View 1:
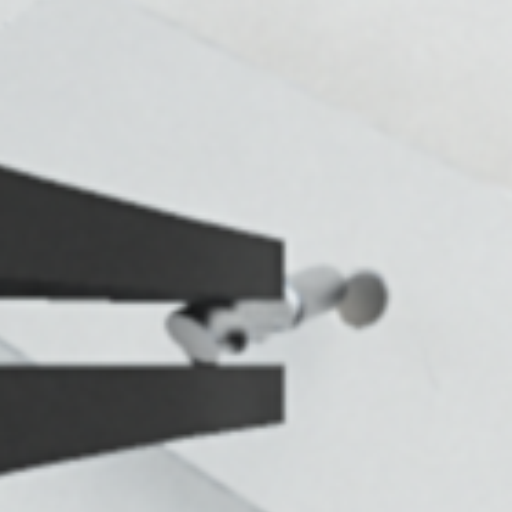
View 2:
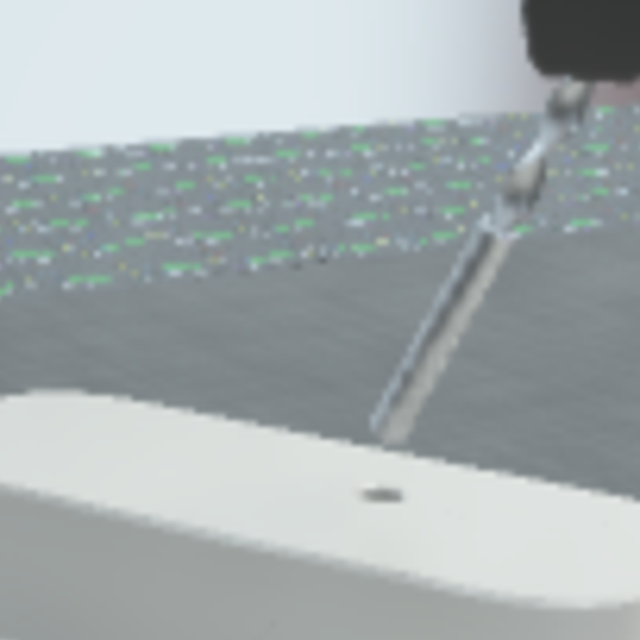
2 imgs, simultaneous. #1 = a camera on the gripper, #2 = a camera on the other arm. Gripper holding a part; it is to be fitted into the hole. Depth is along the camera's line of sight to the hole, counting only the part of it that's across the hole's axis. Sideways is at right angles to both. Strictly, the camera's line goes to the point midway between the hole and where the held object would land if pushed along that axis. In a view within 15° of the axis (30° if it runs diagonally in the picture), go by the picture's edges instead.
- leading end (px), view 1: (323, 287)
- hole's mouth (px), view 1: (358, 299)
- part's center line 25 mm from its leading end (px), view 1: (273, 307)
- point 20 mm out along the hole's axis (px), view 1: (224, 242)
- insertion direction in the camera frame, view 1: [0.54, 0.17, 0.82]
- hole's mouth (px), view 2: (380, 493)
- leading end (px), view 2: (385, 433)
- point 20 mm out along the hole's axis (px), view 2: (392, 283)
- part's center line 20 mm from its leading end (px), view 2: (481, 259)
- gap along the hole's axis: 5.9 mm
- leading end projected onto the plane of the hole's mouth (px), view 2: (382, 494)
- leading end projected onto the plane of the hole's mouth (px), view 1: (360, 303)
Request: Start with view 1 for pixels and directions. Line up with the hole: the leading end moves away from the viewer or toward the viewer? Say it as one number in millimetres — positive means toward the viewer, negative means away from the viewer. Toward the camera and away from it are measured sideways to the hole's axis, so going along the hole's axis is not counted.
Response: -0.3
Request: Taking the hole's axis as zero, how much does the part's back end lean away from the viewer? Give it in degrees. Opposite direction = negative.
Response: -26
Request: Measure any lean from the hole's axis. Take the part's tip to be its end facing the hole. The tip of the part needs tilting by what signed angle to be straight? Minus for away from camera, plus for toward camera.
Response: +26°
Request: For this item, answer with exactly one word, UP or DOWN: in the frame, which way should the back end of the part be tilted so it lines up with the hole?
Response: UP
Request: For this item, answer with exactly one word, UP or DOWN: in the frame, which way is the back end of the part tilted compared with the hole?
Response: DOWN
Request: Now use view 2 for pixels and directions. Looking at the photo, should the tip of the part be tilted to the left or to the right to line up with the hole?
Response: To the right.
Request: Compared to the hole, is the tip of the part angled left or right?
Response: Left.
